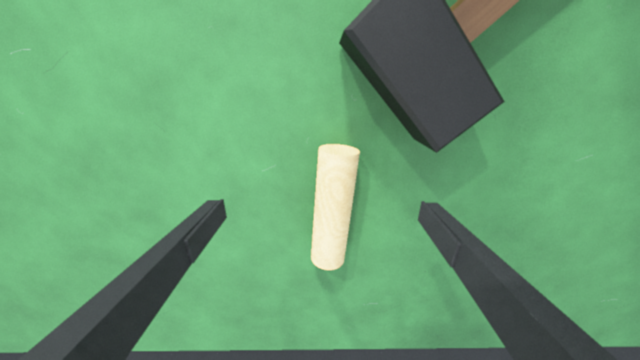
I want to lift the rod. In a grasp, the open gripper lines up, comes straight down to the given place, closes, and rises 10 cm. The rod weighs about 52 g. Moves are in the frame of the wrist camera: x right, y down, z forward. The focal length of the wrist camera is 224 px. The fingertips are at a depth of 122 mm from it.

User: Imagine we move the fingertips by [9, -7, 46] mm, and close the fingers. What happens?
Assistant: The fingers miss it, and close on air.

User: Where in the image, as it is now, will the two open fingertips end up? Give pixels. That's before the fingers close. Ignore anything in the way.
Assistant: [263, 190] and [404, 192]

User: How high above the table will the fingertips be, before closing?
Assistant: 36 mm

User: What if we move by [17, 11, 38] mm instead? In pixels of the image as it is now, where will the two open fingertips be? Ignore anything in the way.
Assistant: [271, 216] and [419, 218]

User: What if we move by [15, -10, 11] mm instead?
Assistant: [258, 189] and [436, 191]
